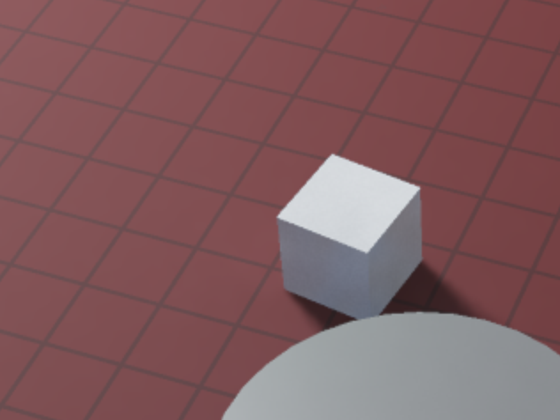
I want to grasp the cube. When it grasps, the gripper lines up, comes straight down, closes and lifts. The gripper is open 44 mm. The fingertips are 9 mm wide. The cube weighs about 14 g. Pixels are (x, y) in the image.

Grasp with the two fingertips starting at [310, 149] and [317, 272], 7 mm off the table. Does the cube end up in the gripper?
No.
